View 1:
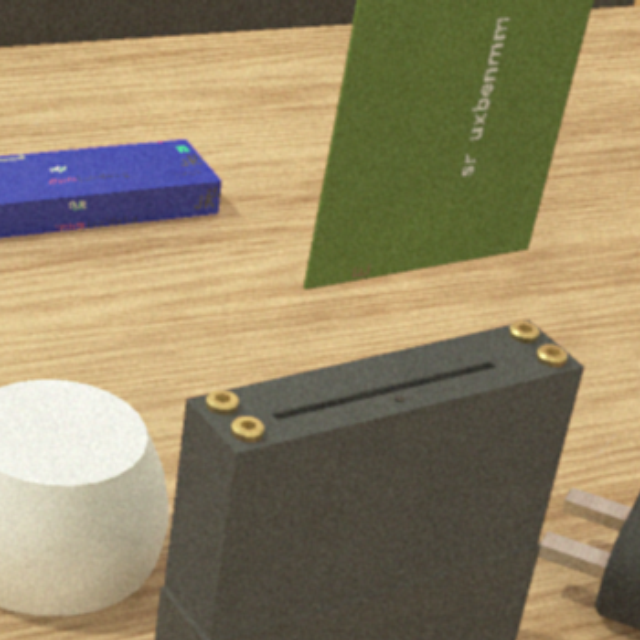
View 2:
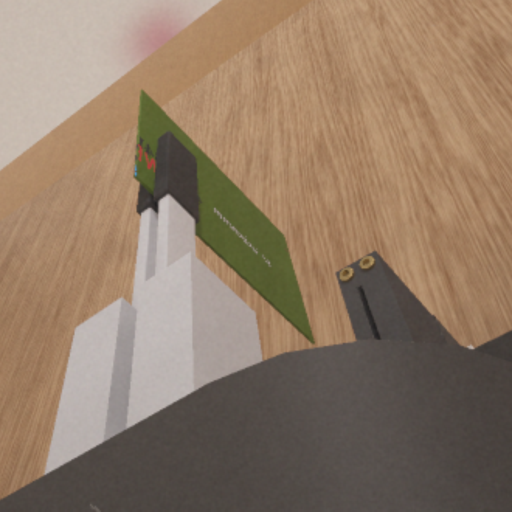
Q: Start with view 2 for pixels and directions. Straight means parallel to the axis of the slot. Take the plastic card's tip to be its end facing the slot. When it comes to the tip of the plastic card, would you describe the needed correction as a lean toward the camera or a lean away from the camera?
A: Toward
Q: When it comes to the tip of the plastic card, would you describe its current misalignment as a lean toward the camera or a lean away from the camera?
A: Away
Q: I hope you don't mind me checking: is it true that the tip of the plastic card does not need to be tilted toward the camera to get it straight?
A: No
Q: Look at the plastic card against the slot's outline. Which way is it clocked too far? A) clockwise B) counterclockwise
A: B
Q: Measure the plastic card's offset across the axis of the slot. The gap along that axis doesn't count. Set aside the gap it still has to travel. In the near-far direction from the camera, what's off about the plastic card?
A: It's too far from the camera.
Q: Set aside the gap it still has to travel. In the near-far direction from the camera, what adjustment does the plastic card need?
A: Move it nearer the camera.
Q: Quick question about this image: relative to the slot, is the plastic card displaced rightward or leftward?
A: It's displaced leftward.
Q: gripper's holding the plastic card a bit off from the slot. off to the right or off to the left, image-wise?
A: to the left
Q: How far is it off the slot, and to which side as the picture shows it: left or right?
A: 6.9 mm to the left
